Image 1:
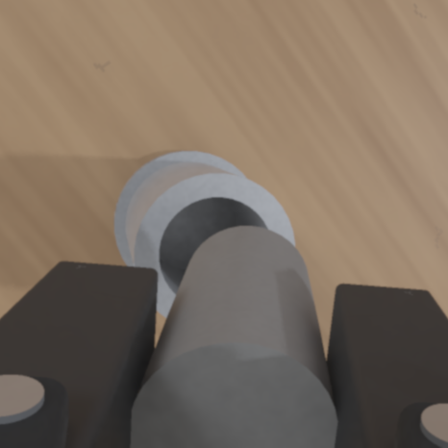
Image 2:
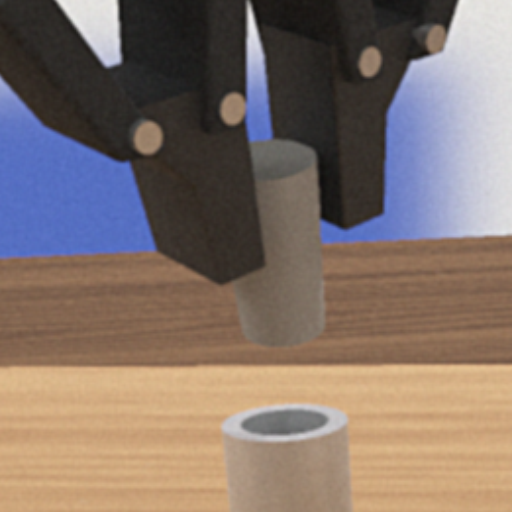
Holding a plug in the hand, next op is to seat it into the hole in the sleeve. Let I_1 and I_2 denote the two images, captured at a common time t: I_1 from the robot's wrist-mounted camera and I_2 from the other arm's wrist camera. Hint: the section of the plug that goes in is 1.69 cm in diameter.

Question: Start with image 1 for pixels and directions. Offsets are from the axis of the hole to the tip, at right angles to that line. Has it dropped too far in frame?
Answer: Yes
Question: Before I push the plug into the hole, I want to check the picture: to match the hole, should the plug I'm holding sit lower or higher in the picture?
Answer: higher
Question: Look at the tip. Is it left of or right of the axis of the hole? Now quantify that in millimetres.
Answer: right, 1.0 mm
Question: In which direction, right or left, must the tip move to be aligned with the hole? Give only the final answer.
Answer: left
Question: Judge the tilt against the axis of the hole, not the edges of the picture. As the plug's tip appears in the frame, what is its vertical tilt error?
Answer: Tip tilted up
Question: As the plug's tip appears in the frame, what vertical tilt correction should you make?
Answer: Tip tilted down
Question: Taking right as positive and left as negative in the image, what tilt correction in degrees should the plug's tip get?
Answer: -13°
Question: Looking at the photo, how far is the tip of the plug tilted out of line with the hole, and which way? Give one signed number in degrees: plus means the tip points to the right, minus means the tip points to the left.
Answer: 13°
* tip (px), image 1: (247, 283)
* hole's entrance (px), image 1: (217, 253)
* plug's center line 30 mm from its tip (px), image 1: (235, 421)
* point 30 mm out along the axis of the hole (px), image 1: (258, 299)
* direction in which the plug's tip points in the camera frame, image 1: [-0.06, -0.32, 0.94]
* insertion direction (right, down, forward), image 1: [-0.29, -0.12, 0.95]
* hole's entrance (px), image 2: (284, 421)
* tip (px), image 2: (283, 325)
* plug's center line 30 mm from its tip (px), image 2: (264, 171)
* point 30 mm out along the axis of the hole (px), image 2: (272, 265)
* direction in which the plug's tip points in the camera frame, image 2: [0.03, 0.77, 0.63]
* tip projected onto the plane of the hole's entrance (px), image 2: (291, 421)
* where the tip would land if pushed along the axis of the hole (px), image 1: (223, 257)
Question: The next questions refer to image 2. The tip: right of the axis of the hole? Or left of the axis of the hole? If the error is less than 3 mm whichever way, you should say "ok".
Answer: ok
